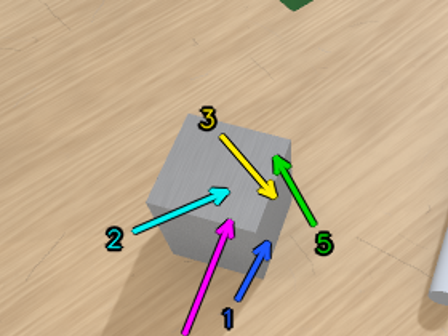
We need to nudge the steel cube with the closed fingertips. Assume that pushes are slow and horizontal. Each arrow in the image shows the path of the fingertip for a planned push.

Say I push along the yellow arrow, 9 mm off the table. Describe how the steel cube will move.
It slides, and turns clockwise by about 25° (seen from above).
